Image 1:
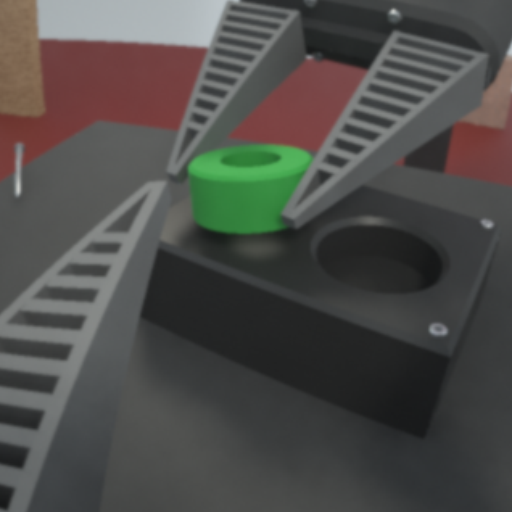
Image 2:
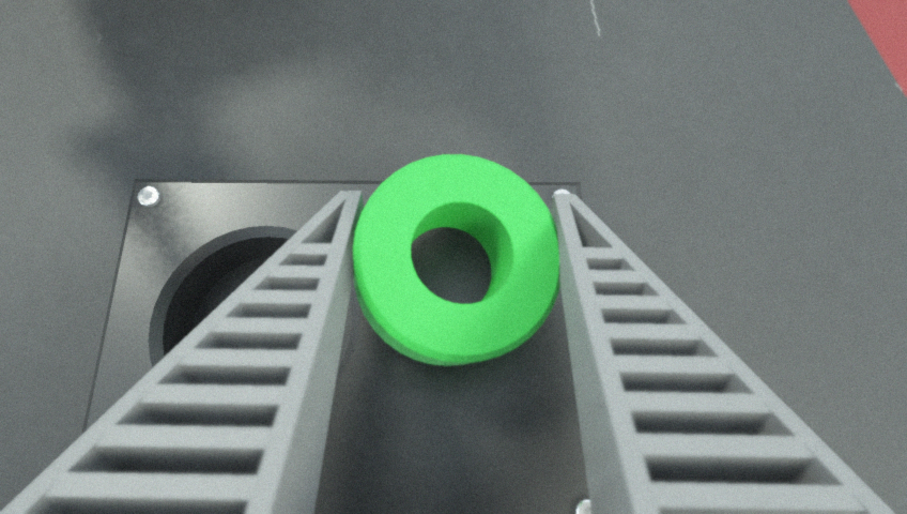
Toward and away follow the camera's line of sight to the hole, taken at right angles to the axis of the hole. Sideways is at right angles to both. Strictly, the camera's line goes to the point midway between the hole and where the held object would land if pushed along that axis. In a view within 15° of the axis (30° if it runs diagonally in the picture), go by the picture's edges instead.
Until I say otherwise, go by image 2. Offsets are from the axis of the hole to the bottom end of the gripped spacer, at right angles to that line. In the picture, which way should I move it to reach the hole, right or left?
left
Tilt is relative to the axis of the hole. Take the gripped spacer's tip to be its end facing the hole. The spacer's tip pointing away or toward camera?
away
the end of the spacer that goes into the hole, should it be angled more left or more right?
right
